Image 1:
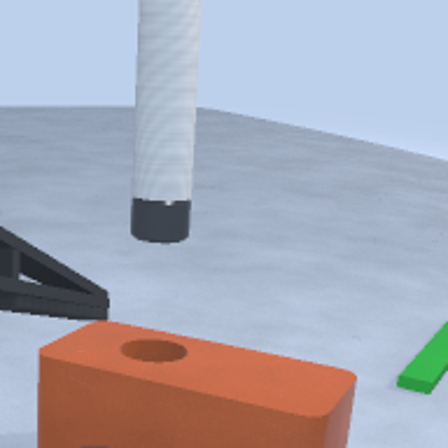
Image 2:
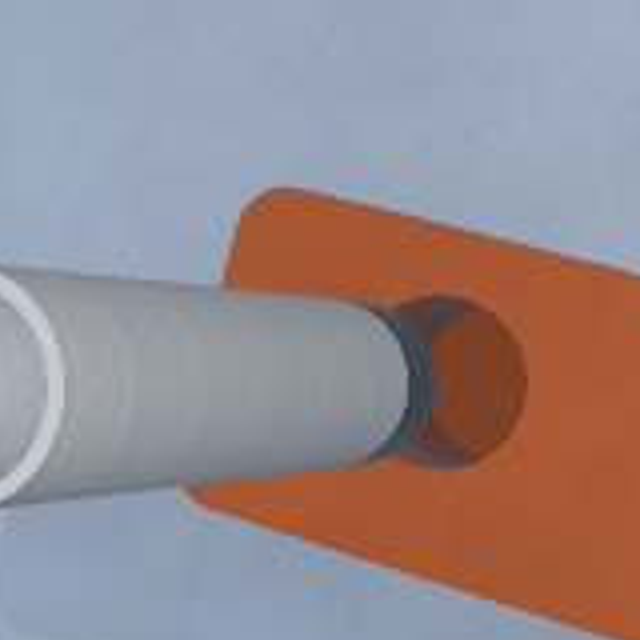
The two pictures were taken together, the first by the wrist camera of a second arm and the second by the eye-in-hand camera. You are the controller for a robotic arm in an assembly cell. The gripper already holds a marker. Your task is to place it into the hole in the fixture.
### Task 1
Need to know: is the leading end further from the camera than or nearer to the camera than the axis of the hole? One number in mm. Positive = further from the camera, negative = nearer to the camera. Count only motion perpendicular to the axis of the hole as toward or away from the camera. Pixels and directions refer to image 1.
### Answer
0.0
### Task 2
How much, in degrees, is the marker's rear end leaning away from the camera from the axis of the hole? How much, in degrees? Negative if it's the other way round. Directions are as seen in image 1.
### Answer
0
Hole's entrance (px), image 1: [153, 350]
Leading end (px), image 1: [159, 237]
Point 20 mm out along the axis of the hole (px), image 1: [157, 273]
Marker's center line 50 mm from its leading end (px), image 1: [168, 30]
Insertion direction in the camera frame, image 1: [-0.03, 0.93, 0.36]
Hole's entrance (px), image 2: [438, 382]
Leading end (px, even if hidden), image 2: [358, 383]
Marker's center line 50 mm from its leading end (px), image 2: [160, 385]
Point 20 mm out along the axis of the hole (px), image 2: [385, 383]
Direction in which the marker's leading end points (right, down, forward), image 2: [0.44, 0.01, 0.90]
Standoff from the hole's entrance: 29.0 mm
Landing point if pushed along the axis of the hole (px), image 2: [438, 382]
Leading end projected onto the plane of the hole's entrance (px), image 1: [153, 350]
